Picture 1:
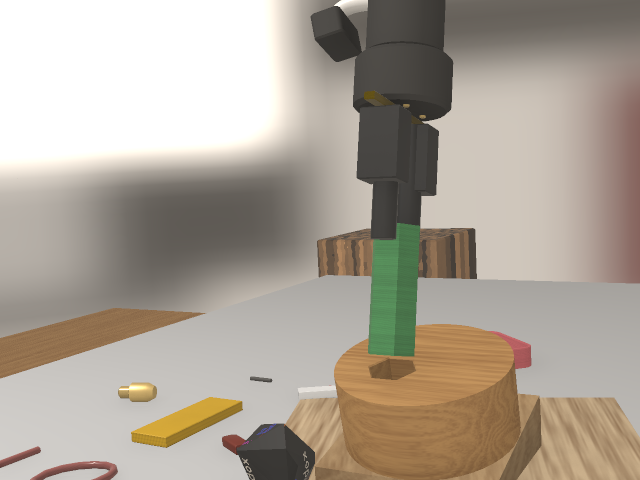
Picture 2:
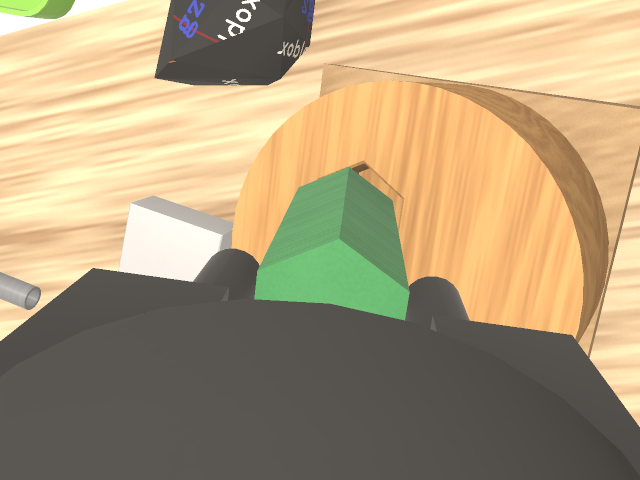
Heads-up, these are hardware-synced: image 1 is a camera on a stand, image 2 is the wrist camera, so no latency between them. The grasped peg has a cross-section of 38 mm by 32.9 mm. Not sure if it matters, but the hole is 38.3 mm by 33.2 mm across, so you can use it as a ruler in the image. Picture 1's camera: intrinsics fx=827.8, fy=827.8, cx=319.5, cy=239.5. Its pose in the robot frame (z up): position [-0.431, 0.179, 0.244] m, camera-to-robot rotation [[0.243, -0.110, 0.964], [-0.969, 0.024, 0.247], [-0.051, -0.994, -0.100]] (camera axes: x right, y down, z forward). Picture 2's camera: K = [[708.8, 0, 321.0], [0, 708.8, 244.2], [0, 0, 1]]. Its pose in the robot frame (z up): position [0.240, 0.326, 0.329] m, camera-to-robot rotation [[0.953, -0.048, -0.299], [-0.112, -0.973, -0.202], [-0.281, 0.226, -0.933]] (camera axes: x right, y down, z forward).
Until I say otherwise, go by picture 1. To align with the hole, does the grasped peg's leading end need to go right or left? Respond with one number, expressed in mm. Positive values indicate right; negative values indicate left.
0

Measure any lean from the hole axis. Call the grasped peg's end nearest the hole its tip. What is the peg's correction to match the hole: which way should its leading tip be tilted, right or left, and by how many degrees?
Right, 11 degrees

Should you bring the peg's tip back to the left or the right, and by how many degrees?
The right, 11°

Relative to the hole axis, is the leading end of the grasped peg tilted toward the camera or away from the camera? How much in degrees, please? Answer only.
toward, 23°
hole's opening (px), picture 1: (392, 368)
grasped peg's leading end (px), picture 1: (390, 354)
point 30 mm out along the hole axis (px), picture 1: (387, 331)
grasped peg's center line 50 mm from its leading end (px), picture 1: (393, 288)
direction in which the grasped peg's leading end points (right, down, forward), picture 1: [-0.05, 0.99, -0.10]
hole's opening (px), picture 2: (355, 215)
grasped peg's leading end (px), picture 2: (341, 220)
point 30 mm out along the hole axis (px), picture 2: (315, 228)
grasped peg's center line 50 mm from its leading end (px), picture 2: (336, 260)
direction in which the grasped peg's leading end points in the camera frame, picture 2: [0.06, -0.26, 0.96]
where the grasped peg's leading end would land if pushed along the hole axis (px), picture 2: (355, 215)
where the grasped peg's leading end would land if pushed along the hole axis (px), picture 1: (392, 368)

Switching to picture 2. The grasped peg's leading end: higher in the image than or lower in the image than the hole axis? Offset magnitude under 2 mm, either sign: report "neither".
neither
